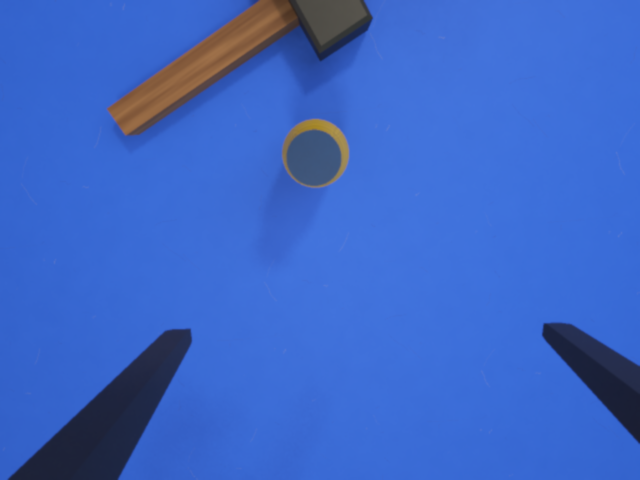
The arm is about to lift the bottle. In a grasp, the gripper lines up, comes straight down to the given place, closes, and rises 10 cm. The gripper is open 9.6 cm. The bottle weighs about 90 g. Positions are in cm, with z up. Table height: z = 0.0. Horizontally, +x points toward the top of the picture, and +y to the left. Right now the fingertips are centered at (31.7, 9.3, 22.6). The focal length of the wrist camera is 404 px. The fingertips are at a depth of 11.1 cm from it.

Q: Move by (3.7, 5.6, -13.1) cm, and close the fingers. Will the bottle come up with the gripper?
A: No

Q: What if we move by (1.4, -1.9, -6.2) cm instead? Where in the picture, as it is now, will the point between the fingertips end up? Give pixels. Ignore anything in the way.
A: (399, 229)

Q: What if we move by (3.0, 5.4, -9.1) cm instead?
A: (233, 180)

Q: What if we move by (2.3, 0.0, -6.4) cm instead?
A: (352, 205)

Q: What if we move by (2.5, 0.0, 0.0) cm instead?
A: (368, 244)
